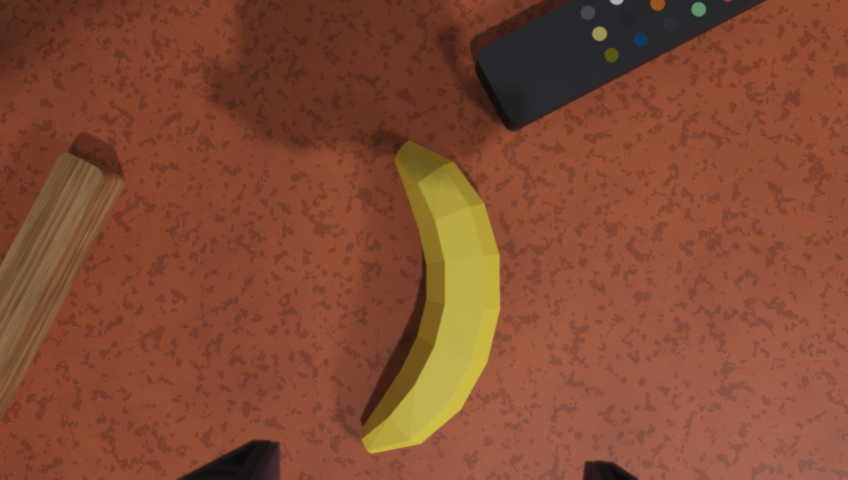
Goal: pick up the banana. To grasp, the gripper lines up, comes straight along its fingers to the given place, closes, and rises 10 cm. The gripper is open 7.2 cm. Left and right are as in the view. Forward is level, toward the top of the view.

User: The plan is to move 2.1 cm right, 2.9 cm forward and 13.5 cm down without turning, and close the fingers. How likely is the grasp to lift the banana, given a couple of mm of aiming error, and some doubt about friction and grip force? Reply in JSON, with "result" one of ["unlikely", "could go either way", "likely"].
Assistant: {"result": "likely"}

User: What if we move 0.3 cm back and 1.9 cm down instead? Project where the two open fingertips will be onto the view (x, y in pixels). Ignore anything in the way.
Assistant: (300, 447) and (564, 463)

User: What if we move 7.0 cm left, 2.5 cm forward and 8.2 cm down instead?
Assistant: (166, 323) and (347, 333)

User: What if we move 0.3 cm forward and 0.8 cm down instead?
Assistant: (290, 438) and (573, 455)
